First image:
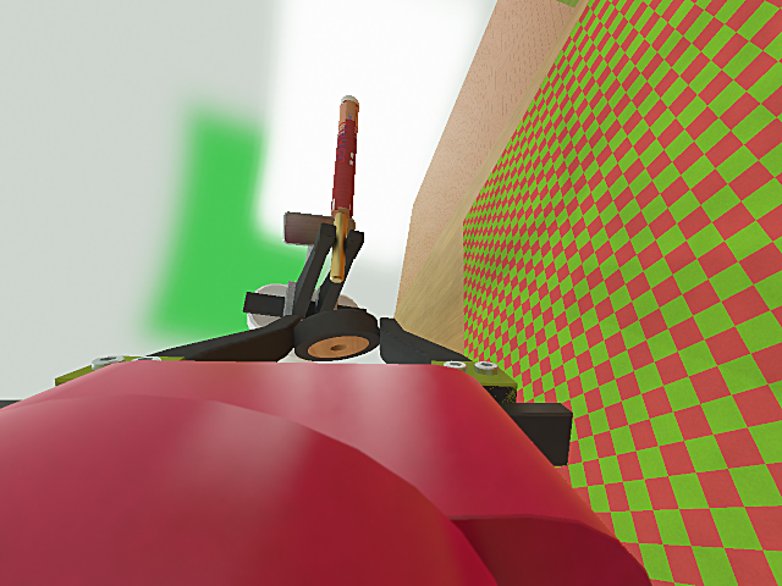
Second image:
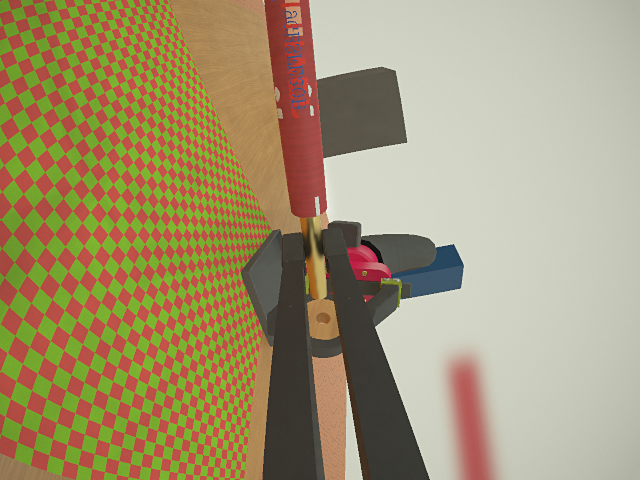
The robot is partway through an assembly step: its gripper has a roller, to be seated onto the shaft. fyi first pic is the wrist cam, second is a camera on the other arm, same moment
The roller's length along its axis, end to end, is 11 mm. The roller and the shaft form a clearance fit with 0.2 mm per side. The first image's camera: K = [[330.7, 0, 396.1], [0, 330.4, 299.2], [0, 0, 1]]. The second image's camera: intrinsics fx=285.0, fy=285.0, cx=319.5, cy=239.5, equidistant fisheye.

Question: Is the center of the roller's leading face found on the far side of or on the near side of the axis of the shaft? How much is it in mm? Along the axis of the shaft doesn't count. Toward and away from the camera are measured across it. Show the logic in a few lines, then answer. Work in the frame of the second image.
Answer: The second image: leading end at [323, 318], shaft at [319, 295]
The first image: leading end at [336, 326], shaft at [336, 280]
Let g be the gap along the axis, d the offset away from the second image's camera, and s the offset to the right in the second image
s ≈ 0.7 mm
In the second image it looks 13.5 mm out along the axis: 0.71 g - 0.7 d = 13.5
In the first image it looks 22.7 mm out along the axis: 0.9 g - 0.43 d - 0.08 s = 22.7
Solving: g = 31.2 mm, d = 12.3 mm
=> far side, 12.3 mm

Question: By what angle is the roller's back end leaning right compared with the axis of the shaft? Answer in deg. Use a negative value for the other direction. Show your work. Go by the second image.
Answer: Leading end at [323, 318]
10 mm back along its center line: [321, 327]
If it were straight, that would be at [324, 328]
The difference has a component of 2.6 px left
At about 1.67 px/mm, that's 2.6 / 1.67 = 1.6 mm
Its back end leans asin(1.6 / 10) = 9° that way, so its leading end points right
=> -9

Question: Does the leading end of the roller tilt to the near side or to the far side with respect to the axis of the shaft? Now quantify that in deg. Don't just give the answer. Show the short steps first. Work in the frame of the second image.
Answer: Leading end at [323, 318]
10 mm back along its center line: [321, 327]
If it were straight, that would be at [324, 328]
The difference has a component of 1.5 px to the far side
At about 1.29 px/mm, that's 1.5 / 1.29 = 1.2 mm
Its back end leans asin(1.2 / 10) = 7° that way, so its leading end points to the near side
=> near side, 7 deg
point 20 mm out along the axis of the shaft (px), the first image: [334, 314]
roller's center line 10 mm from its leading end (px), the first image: [338, 346]
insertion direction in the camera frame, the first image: [0.00, -0.92, 0.39]
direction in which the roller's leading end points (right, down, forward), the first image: [-0.19, -0.88, 0.43]
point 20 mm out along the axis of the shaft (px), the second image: [322, 322]
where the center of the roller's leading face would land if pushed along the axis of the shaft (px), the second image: [318, 278]
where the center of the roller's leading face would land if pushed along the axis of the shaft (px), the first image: [340, 270]

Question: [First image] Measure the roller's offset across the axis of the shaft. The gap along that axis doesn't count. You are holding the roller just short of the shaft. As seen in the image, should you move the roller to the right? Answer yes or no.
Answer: No

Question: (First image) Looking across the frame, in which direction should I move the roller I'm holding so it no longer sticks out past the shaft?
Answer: To the left.
